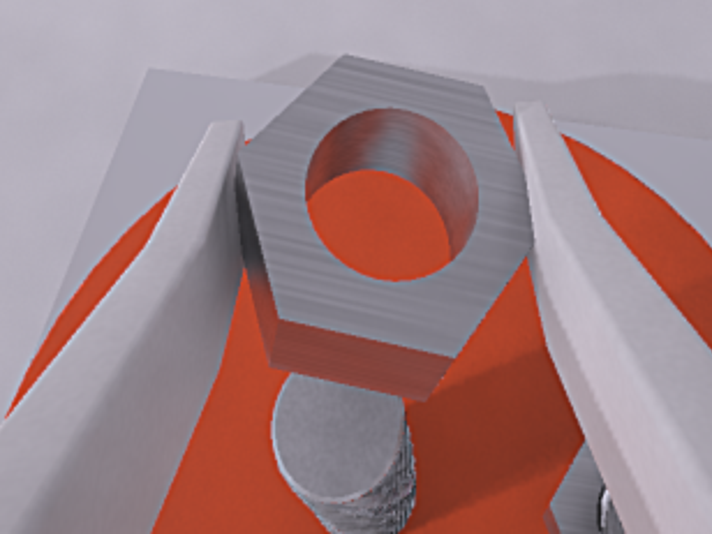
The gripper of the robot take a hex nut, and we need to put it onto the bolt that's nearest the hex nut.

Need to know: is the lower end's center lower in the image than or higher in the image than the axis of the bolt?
Higher

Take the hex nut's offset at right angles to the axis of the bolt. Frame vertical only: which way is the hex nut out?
Toward the top

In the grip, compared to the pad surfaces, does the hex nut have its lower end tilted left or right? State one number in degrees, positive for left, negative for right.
+12

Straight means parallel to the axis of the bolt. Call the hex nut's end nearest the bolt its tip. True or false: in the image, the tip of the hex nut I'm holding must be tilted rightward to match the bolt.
True

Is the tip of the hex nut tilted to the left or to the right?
The tip is tilted to the left.
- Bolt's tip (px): [337, 420]
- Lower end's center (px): [372, 246]
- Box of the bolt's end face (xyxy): [275, 349, 399, 497]
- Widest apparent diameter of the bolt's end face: 148 px
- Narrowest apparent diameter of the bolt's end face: 124 px
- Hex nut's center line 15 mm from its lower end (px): [390, 196]
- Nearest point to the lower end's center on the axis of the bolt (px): [312, 365]
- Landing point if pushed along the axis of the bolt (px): [385, 317]
